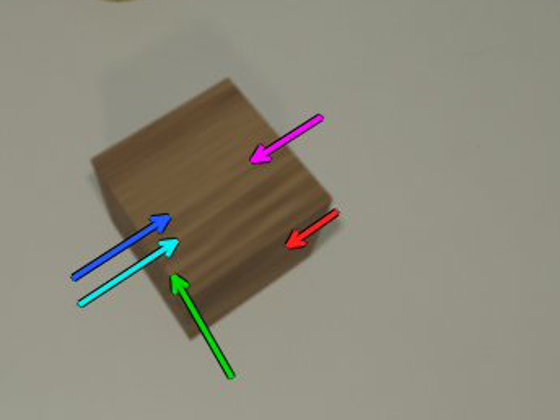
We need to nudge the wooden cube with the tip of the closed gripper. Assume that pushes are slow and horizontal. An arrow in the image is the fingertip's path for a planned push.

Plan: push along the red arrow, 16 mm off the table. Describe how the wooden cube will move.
It slides, and turns clockwise by about 15° (seen from above).
